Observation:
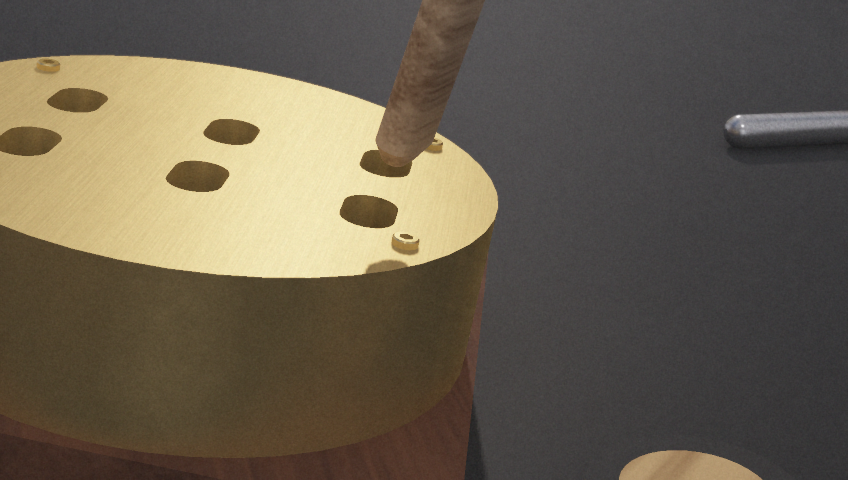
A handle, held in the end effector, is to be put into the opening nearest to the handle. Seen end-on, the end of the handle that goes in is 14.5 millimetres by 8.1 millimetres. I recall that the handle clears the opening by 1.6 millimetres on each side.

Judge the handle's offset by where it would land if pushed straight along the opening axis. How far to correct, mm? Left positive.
3.8 mm
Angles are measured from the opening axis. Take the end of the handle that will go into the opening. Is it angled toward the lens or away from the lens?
Away from the lens
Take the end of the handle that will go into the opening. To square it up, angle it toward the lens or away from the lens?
Toward the lens
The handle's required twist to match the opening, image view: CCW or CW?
CCW
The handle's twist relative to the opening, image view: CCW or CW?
CW
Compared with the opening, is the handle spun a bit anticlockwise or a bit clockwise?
clockwise
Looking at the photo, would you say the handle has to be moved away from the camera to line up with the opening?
Yes
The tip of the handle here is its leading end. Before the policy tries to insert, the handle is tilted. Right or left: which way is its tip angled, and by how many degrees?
Left, 8 degrees
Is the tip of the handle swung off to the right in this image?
No.
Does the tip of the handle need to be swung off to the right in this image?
Yes.
